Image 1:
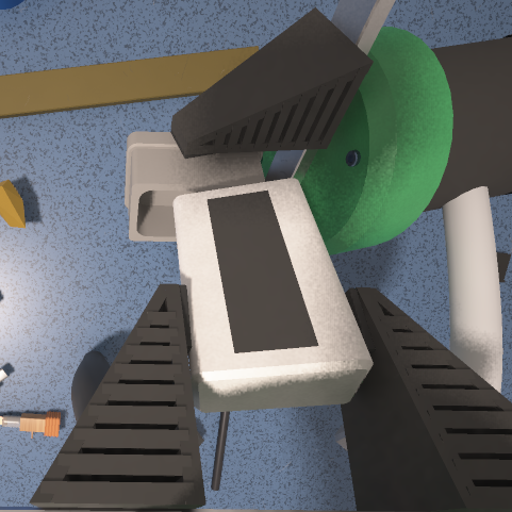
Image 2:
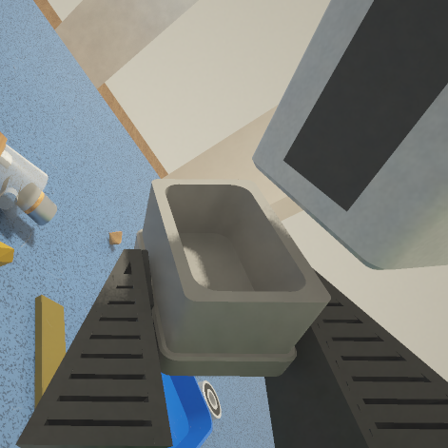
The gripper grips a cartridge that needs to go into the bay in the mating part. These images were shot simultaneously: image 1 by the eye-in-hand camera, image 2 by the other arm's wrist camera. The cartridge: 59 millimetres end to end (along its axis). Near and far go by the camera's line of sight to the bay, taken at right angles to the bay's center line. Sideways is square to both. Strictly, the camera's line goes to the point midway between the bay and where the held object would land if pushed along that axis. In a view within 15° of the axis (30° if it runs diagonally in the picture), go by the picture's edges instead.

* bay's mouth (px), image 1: [193, 215]
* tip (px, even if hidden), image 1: [233, 210]
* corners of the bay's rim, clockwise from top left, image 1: [139, 189], [258, 192], [239, 238], [135, 236]
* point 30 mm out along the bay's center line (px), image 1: [201, 288]
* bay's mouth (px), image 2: [225, 229]
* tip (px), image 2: [337, 207]
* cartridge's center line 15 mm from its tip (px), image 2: [400, 124]
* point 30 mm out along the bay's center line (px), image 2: [284, 79]
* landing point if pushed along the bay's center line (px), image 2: [307, 254]
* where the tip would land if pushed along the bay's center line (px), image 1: [228, 183]
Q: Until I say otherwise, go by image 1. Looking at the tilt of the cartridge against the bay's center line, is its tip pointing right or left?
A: left
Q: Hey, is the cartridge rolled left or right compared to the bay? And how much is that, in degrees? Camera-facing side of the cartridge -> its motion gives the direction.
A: 13° left
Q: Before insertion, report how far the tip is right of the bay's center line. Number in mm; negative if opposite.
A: 12.4
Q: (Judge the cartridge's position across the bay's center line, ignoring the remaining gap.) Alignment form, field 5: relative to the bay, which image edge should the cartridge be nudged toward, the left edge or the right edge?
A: Left edge
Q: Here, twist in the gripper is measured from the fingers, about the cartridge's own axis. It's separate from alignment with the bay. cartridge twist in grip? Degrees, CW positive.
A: -13°
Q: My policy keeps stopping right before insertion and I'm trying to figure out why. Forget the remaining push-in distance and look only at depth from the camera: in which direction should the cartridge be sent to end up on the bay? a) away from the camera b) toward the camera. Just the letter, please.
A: a
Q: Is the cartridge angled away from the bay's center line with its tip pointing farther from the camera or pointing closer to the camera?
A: farther
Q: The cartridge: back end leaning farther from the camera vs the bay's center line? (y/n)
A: no
